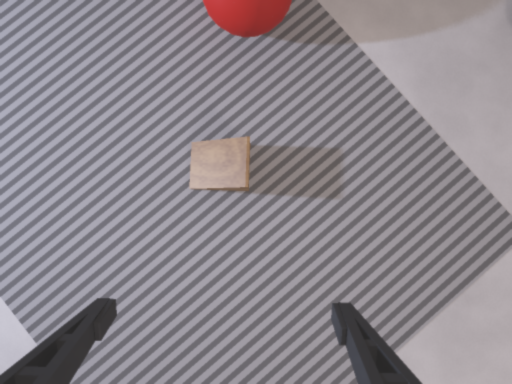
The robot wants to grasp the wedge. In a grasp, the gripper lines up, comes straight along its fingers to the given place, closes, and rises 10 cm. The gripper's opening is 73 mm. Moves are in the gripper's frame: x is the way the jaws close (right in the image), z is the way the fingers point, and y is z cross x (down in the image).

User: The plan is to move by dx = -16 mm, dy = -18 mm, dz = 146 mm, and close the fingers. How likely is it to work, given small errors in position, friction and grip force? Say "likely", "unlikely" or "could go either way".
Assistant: unlikely
